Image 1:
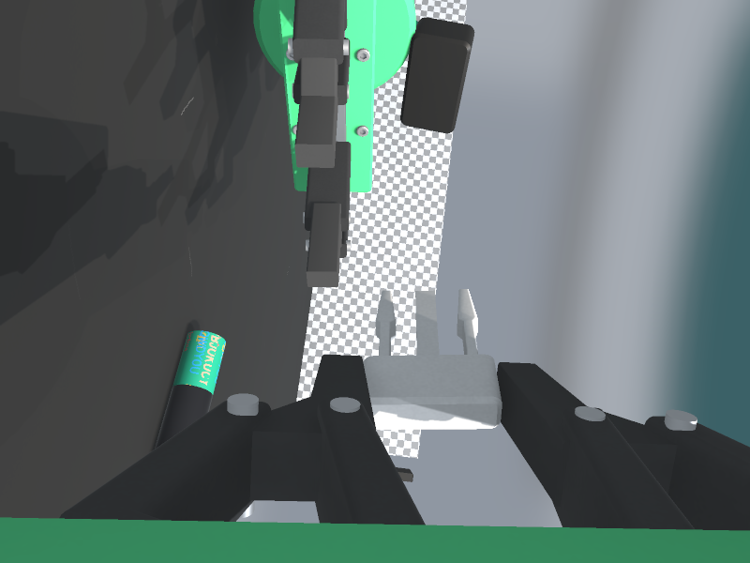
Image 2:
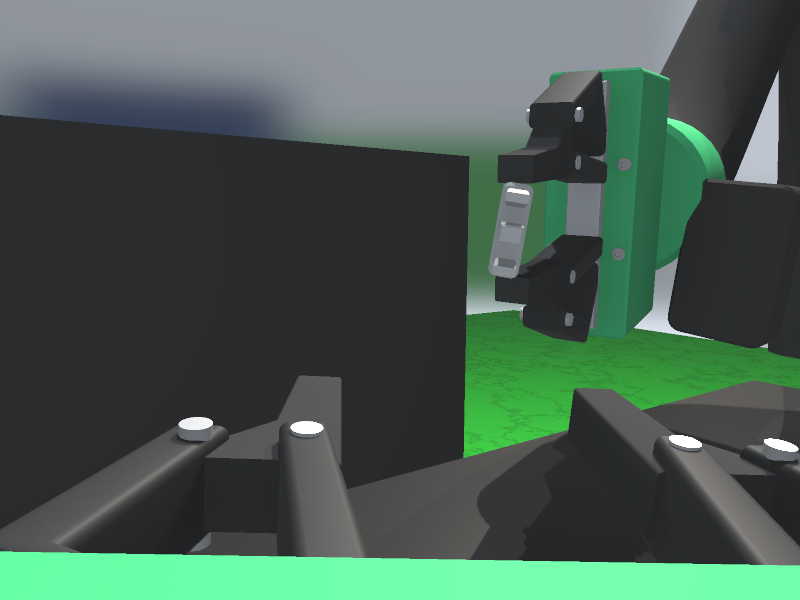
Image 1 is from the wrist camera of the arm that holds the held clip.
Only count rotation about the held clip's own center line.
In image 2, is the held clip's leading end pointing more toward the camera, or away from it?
toward
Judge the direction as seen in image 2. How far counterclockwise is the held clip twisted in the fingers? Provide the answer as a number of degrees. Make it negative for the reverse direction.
-9
